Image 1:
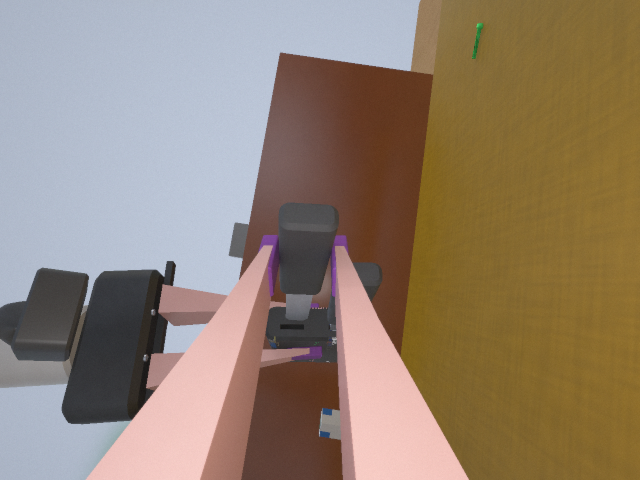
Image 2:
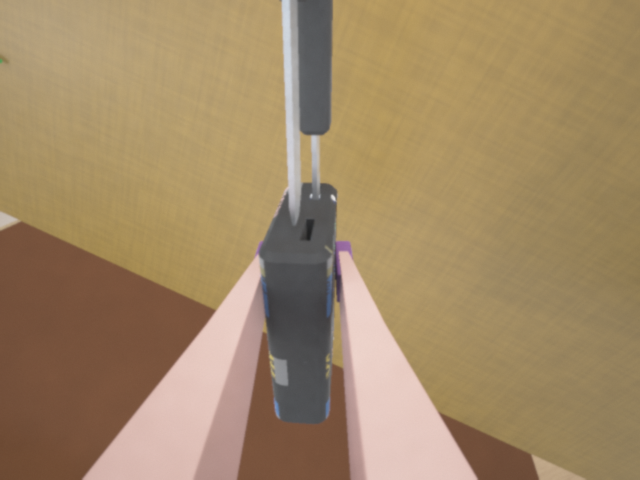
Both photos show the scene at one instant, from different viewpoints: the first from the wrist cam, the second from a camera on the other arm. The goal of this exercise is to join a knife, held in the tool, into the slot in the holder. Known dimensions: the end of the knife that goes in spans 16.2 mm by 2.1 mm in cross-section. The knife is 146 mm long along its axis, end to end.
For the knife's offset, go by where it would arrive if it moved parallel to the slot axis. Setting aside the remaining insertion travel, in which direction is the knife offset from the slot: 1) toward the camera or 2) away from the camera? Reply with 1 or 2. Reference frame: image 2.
2
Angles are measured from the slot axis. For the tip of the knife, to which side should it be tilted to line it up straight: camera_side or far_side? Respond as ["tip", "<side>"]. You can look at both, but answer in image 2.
["tip", "far_side"]
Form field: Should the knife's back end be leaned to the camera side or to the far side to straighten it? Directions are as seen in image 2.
The back end should be leaned 3° to the camera side.
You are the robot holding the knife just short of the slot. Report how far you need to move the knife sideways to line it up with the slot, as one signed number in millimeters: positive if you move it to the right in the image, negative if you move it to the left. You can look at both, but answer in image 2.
+4.6 mm
